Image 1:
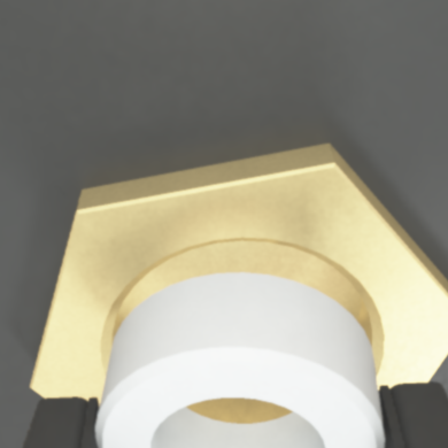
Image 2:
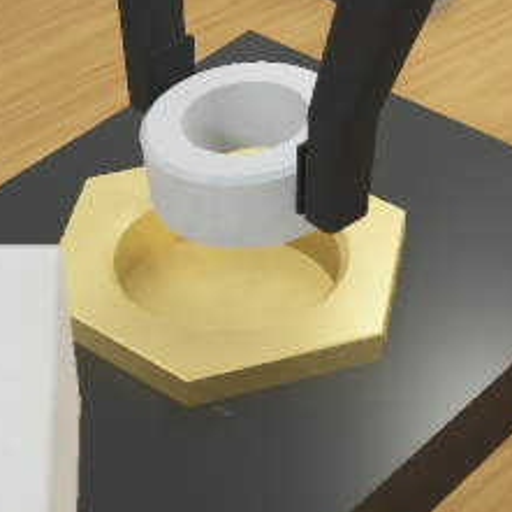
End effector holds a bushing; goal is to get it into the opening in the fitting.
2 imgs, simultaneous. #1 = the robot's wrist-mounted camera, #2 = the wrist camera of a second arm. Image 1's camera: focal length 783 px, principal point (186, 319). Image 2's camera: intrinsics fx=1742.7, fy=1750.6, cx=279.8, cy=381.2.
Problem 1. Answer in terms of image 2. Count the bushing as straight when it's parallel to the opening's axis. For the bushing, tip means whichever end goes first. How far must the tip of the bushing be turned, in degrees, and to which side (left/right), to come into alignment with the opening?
5.9 degrees, left
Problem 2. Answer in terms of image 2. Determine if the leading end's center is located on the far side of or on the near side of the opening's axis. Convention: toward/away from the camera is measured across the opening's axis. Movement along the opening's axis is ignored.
Far side
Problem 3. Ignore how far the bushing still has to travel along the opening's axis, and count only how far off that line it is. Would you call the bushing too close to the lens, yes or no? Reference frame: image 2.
No
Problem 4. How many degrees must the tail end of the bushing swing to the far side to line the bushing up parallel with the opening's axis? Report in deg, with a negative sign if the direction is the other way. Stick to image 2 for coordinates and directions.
0.1
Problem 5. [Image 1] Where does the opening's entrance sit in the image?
(241, 356)
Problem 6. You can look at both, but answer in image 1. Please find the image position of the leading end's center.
(240, 373)
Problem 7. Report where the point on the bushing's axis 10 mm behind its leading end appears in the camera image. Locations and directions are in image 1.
(238, 426)
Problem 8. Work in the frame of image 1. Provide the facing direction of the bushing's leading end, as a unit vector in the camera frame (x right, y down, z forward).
[0.08, -0.69, 0.72]
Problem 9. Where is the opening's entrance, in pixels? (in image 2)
(226, 250)
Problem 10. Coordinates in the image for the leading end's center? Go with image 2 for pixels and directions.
(253, 183)
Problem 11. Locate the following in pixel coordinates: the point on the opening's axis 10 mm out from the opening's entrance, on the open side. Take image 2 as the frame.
(226, 207)
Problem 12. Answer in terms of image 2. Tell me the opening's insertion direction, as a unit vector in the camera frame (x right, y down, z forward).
[0.00, 0.74, 0.67]
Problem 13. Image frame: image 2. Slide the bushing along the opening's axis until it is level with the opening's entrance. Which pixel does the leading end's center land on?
(253, 234)
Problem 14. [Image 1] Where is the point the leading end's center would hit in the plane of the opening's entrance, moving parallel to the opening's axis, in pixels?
(237, 323)
